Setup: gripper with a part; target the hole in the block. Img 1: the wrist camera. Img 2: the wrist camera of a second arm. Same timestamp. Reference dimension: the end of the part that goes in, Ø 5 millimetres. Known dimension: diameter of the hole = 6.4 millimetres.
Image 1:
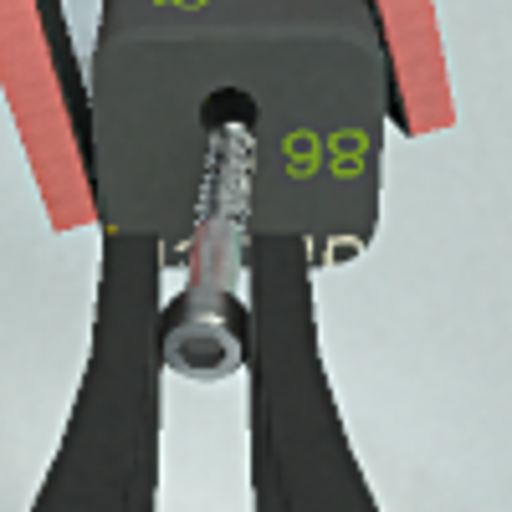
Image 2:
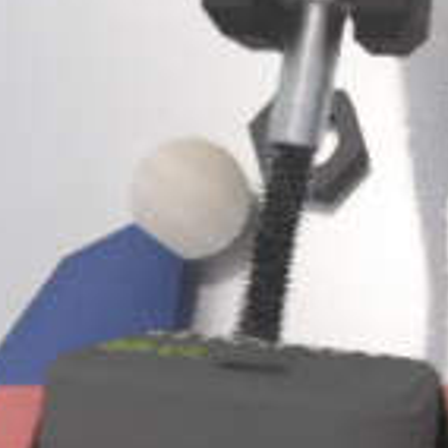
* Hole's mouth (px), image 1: (228, 114)
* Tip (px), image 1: (232, 140)
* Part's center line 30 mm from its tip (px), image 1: (205, 326)
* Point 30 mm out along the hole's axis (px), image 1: (234, 275)
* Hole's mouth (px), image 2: (253, 367)
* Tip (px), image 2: (256, 340)
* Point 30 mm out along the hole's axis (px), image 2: (282, 10)
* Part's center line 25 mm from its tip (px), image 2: (311, 55)
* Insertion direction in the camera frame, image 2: [-0.07, 0.99, 0.10]
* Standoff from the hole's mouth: 2.1 mm
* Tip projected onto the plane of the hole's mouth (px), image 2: (254, 364)
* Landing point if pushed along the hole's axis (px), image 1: (232, 131)
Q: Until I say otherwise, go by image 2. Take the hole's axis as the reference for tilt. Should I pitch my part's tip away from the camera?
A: Yes.
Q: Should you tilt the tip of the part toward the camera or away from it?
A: away
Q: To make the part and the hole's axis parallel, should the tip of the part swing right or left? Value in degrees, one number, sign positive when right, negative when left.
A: +6
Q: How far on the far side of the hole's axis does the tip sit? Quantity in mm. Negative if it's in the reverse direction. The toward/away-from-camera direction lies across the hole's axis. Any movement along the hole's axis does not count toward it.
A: +2.2
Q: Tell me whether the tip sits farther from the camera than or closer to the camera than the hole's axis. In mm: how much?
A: Farther, 2.2 mm
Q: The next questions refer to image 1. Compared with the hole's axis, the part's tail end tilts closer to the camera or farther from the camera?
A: Farther
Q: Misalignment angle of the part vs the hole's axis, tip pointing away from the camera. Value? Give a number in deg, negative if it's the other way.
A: -4
